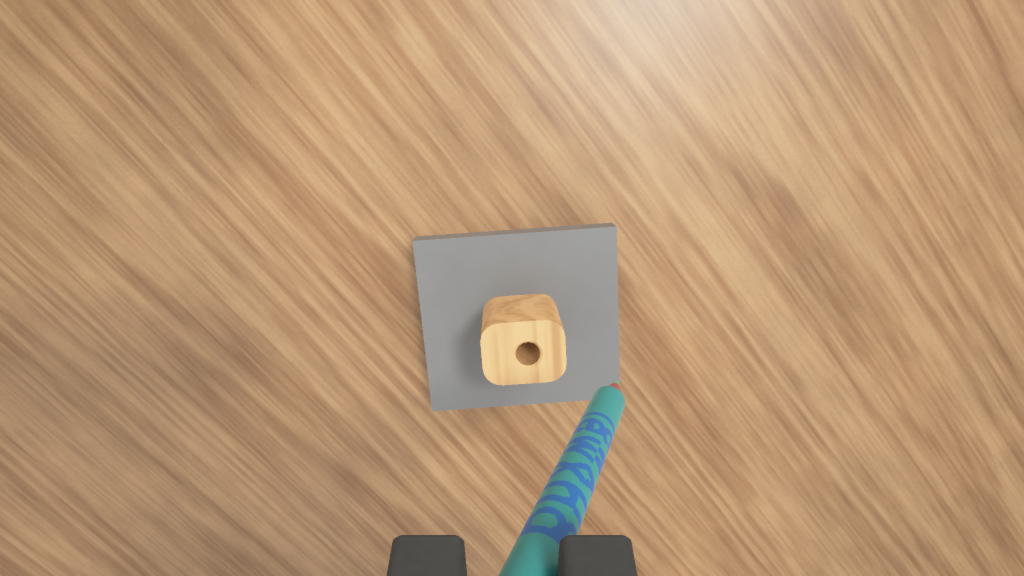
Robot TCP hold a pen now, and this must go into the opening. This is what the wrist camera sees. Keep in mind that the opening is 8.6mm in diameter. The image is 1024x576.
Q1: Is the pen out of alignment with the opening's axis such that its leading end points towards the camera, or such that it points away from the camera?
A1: Away
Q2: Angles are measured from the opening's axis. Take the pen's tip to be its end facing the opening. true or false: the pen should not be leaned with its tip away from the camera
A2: true
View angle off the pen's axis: 22 degrees
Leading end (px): (617, 382)
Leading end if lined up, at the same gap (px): (535, 413)
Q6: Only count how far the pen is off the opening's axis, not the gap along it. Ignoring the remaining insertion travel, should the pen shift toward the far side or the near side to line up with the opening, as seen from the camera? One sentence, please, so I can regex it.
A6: It should shift toward the far side.
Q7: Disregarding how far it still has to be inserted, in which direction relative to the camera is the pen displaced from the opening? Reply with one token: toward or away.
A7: toward
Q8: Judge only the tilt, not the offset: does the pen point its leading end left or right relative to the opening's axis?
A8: Right
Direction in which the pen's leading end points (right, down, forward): [0.32, -0.19, 0.93]
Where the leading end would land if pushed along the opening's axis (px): (593, 329)
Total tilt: 20 degrees
